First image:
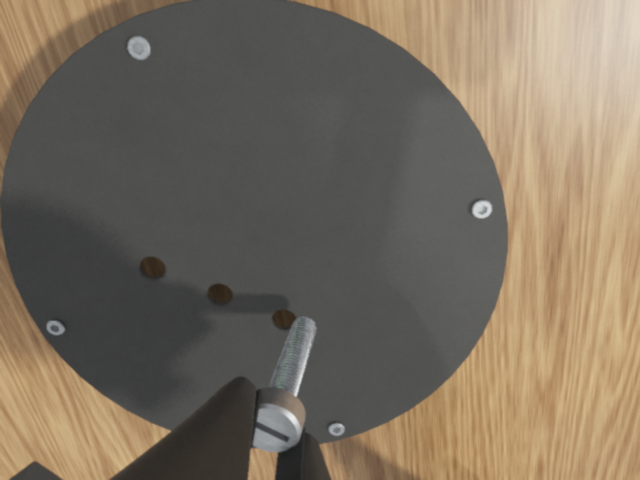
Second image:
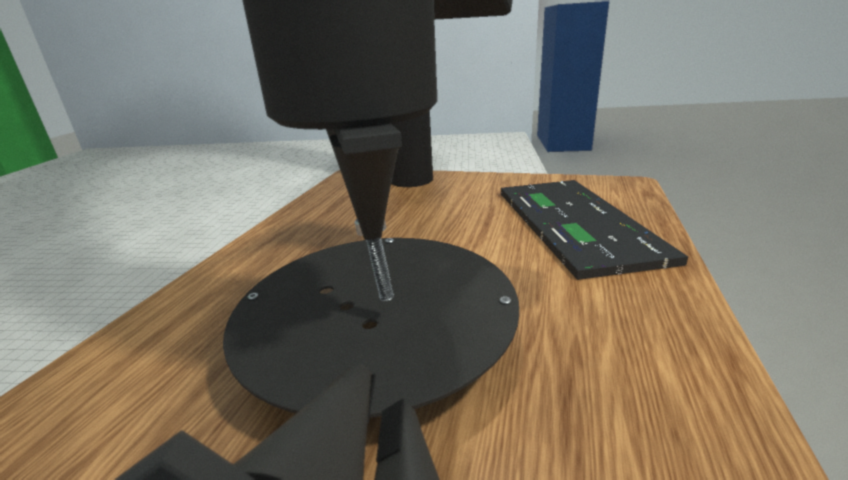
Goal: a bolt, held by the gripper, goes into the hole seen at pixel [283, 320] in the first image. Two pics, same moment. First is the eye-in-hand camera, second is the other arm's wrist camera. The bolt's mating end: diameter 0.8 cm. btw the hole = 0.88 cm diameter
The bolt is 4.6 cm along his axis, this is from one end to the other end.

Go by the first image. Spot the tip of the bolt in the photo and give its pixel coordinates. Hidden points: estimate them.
(304, 326)
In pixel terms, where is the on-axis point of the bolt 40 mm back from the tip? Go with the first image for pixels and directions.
(275, 414)
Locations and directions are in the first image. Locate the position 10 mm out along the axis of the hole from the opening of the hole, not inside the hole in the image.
(281, 338)
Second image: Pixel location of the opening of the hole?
(369, 323)
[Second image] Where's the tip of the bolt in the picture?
(386, 297)
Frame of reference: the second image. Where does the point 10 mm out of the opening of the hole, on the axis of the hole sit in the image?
(367, 308)
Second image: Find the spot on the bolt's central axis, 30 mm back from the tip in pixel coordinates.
(375, 246)
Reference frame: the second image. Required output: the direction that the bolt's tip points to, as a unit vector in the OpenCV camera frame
[0.17, 0.92, 0.35]
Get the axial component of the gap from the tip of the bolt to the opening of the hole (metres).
0.014 m
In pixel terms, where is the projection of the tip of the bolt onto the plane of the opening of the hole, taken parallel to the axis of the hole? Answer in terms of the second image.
(389, 318)
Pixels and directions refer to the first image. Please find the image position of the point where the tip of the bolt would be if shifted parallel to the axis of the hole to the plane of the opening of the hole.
(306, 303)
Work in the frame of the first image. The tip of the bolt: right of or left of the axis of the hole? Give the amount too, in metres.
right, 0.007 m
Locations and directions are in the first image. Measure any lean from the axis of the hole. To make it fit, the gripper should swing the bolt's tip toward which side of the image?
Left
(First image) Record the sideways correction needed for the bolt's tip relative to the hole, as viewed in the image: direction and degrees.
Left, 8°
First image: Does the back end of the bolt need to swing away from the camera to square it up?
Yes
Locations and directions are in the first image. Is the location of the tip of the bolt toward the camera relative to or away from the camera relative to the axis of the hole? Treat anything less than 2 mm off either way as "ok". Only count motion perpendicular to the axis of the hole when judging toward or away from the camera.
toward
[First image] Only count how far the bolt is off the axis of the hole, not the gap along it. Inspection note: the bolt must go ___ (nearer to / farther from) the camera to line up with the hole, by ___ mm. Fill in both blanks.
Farther from, 8 mm
